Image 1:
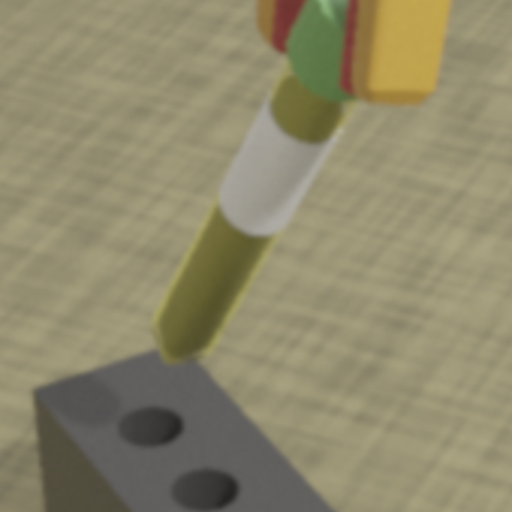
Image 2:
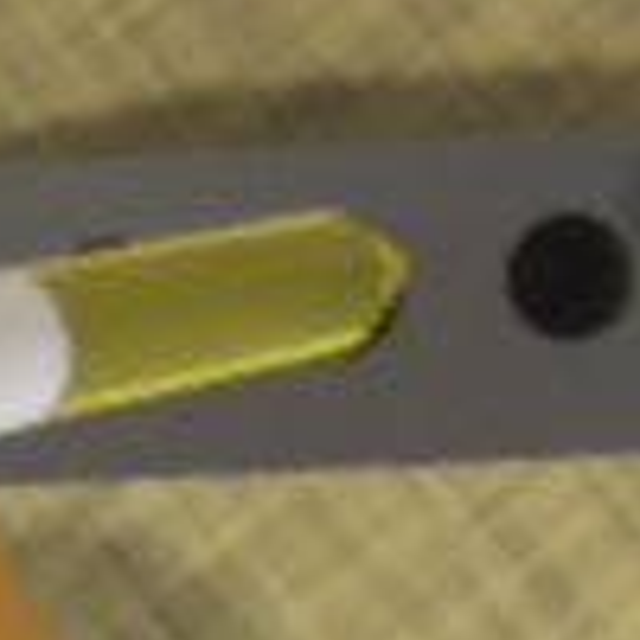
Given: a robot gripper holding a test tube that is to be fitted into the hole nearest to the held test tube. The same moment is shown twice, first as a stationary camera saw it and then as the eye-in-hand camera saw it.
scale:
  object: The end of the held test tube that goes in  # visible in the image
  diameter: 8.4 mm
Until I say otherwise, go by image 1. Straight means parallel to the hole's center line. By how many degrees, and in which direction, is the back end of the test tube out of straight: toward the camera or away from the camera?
29°, toward the camera
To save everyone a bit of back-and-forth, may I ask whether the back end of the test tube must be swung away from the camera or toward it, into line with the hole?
Away
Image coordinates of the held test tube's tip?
[169, 357]
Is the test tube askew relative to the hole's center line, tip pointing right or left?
Left
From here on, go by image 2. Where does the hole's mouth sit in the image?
[338, 290]
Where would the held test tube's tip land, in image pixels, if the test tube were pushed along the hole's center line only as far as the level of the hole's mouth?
[390, 256]
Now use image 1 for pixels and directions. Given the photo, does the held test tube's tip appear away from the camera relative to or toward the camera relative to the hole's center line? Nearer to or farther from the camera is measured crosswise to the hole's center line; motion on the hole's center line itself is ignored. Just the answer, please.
Away
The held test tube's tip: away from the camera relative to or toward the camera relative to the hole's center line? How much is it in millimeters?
Away, 2.5 mm
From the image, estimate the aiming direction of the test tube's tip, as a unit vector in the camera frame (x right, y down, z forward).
[-0.30, 0.36, 0.88]
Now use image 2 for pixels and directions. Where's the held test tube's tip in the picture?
[392, 266]
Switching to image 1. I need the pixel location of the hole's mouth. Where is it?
[205, 490]
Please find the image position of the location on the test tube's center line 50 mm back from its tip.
[281, 155]
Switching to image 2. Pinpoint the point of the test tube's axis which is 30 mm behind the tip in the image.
[112, 326]
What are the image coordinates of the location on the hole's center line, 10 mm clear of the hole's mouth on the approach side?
[336, 297]
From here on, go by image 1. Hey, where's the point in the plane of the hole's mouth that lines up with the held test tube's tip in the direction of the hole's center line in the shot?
[177, 479]
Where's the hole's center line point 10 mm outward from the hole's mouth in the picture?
[201, 428]
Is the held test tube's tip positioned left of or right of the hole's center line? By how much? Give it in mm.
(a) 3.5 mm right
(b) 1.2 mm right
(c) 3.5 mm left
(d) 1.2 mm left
c
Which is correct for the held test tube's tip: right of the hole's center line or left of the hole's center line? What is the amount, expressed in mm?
Left, 3.5 mm
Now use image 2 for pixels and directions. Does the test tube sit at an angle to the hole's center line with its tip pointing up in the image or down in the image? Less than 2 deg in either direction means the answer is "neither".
Up
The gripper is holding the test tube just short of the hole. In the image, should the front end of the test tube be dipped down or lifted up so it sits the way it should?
down
